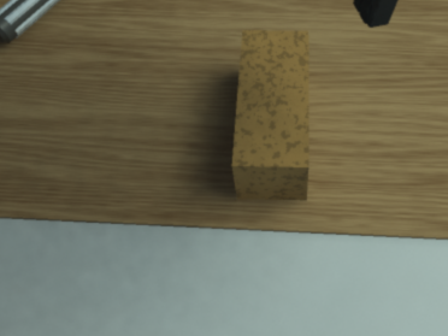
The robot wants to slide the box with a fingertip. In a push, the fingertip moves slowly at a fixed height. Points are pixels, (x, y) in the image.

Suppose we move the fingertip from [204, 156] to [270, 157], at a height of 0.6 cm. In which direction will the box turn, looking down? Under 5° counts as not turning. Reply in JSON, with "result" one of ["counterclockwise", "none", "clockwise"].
{"result": "counterclockwise"}
